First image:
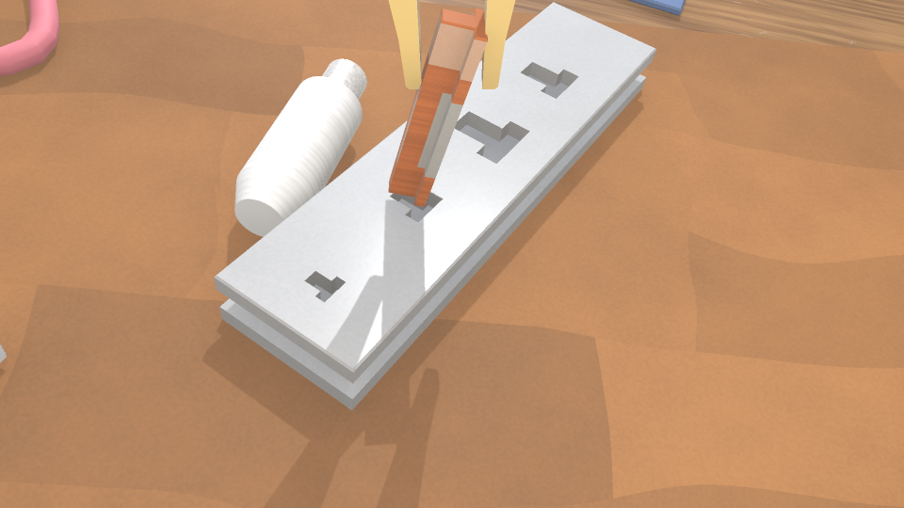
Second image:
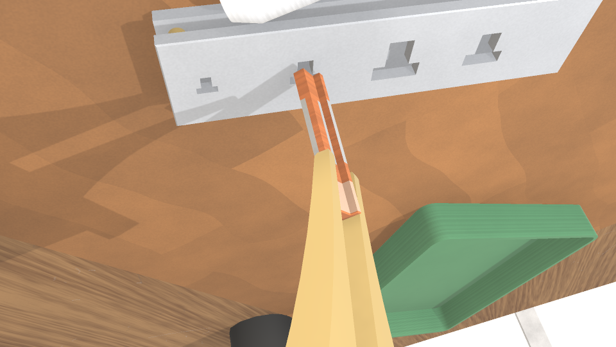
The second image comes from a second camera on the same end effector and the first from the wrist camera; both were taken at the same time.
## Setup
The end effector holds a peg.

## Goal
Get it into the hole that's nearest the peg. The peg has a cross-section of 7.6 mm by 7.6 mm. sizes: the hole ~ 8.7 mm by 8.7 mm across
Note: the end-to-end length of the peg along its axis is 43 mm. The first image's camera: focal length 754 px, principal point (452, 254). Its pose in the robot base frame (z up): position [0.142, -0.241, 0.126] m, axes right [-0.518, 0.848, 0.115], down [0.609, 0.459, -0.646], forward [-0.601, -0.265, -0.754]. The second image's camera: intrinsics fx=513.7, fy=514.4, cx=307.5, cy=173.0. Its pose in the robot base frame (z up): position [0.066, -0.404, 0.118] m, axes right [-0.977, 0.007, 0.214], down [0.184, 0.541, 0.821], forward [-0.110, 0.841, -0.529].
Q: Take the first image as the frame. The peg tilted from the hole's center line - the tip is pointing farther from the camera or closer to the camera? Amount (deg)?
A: Farther, 4°

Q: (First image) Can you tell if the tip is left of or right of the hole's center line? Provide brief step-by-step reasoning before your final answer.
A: Tip at (406, 190), hole at (413, 200)
Gap along the axis ≈ 2.5 mm
Pushed straight in, it lands at (406, 198)
Its miss has a component of 7.6 px left
Scale that way ≈ 4.82 px/mm
Offset = 7.6 / 4.82 = 1.6 mm
Final answer: Left

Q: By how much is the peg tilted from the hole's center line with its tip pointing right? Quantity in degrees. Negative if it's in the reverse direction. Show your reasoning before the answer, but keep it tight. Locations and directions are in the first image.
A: Tip at (406, 190)
30 mm back along its center line: (443, 81)
If it were straight, that would be at (418, 68)
The difference has a component of 26.1 px right
At about 5.72 px/mm, that's 26.1 / 5.72 = 4.6 mm
Its back end leans asin(4.6 / 30) = 9° that way, so its tip points left
Final answer: -9

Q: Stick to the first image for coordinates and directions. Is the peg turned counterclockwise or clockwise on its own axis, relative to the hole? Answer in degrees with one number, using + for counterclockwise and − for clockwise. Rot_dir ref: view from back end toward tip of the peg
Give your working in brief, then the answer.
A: Across its tip, its midline runs from (388, 186) to (424, 193)
Matched to the hole, that would run from (392, 179) to (421, 200)
So it's rolled about 35° counterclockwise
Final answer: +35
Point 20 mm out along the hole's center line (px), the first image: (421, 125)
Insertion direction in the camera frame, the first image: [-0.11, 0.65, 0.75]
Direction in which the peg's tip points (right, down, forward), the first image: [-0.26, 0.57, 0.78]
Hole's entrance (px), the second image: (304, 72)
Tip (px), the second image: (304, 75)
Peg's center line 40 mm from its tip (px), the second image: (339, 204)
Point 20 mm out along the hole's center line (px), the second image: (320, 125)
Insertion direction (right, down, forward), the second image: [-0.21, -0.82, 0.53]
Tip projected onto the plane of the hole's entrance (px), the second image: (303, 69)
